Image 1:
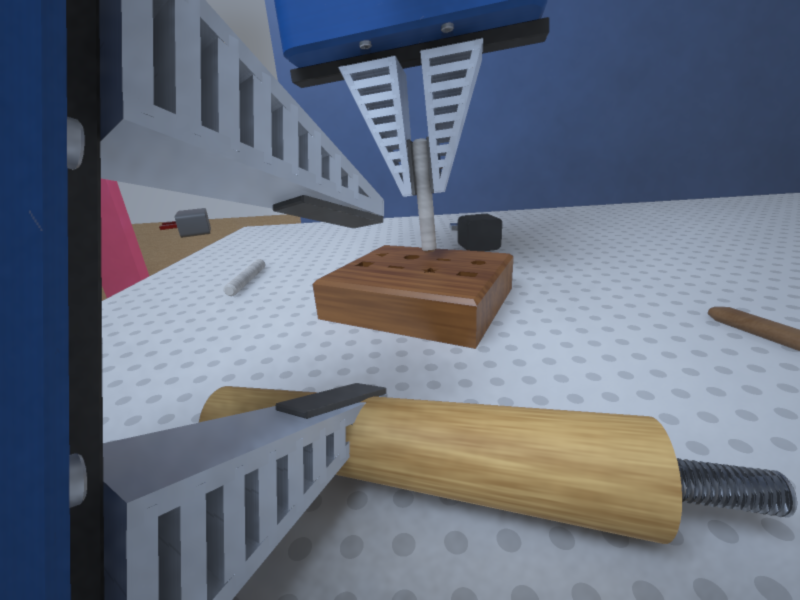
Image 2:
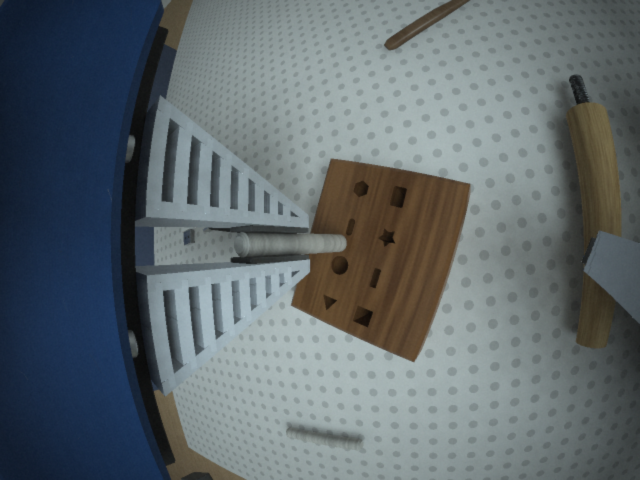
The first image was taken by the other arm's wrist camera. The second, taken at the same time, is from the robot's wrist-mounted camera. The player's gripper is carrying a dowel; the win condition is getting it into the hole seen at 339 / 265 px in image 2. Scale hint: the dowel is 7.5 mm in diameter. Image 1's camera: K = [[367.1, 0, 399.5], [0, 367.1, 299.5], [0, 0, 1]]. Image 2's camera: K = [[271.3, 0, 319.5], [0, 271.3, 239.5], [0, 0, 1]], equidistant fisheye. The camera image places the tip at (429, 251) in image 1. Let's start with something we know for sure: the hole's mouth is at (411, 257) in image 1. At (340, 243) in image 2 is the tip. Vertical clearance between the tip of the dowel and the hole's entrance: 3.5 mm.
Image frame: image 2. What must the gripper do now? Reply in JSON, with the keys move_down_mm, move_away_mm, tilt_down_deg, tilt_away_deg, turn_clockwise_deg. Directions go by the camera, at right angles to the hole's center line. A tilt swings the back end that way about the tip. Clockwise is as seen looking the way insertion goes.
{"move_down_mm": 9.9, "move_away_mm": 1.8, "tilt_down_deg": -4, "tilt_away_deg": -7, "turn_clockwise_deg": 0}
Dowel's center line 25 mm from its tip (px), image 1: (425, 201)
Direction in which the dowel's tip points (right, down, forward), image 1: [0.11, 0.96, 0.26]
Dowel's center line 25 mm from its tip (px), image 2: (303, 243)
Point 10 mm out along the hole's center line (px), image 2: (328, 265)
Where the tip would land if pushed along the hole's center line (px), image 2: (344, 243)
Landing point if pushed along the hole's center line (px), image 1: (429, 258)

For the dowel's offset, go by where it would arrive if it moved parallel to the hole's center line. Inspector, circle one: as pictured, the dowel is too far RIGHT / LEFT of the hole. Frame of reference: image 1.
Right

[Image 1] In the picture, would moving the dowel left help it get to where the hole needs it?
Yes
